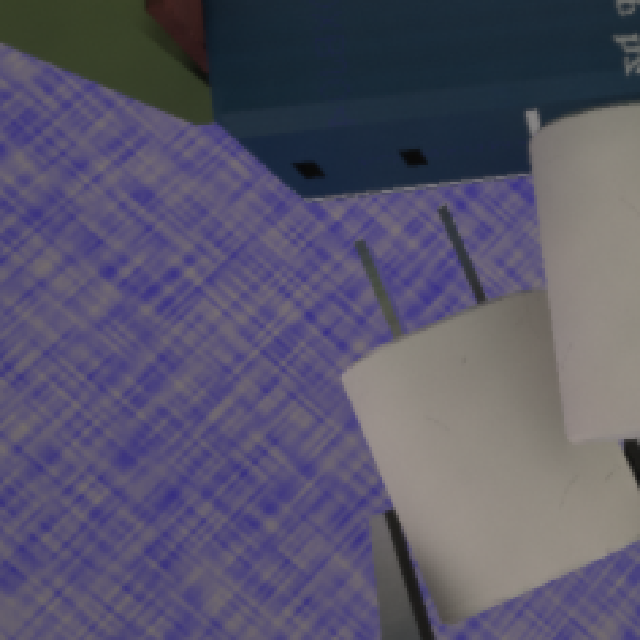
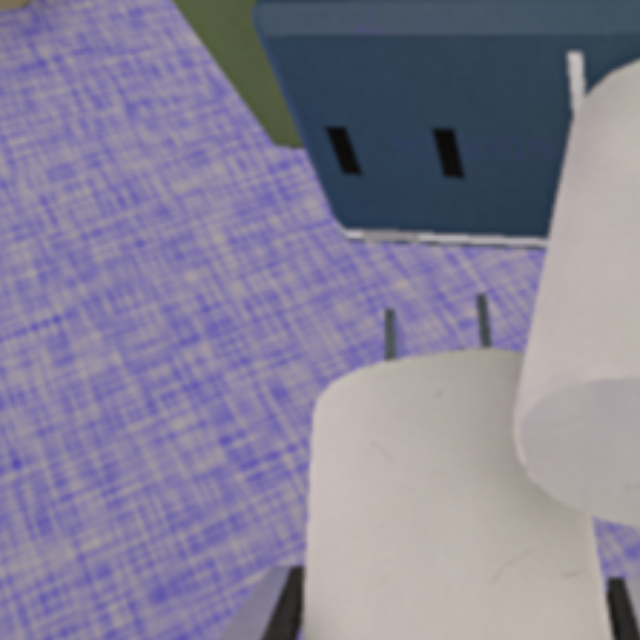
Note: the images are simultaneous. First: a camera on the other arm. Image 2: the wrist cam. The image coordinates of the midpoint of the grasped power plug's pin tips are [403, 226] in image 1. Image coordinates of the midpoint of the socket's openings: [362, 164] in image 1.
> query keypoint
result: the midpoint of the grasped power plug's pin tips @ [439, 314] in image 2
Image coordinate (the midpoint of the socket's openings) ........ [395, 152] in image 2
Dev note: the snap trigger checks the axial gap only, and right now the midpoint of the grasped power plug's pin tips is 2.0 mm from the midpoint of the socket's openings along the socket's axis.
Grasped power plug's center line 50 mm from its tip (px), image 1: [538, 543]
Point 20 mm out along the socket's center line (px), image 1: [380, 323]
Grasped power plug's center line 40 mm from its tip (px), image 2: [456, 580]
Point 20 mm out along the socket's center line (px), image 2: [348, 285]
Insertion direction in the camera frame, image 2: [0.17, -0.82, 0.54]
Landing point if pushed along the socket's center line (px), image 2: [442, 302]
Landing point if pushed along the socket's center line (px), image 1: [401, 213]
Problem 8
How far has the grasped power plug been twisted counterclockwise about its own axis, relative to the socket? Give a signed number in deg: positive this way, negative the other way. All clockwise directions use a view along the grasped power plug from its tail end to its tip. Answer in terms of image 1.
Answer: 0
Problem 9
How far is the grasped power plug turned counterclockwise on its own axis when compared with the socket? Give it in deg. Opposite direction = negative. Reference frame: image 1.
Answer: 0
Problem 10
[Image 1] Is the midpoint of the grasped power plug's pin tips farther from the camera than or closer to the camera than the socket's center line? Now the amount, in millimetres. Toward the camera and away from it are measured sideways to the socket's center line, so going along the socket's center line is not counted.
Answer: Farther, 26.9 mm
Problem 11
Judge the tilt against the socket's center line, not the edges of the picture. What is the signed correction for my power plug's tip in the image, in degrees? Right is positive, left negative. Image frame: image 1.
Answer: 15°
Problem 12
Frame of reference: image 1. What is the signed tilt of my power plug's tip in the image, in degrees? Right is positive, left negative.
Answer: -15°
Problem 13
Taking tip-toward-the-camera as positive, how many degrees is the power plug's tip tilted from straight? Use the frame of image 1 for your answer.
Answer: -4 degrees
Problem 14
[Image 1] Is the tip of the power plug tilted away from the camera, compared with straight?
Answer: Yes
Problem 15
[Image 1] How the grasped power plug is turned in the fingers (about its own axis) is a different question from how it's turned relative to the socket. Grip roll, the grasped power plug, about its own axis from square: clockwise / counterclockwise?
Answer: Counterclockwise
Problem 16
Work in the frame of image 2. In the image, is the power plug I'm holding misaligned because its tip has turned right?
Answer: No
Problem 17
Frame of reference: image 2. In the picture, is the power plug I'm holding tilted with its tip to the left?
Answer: Yes
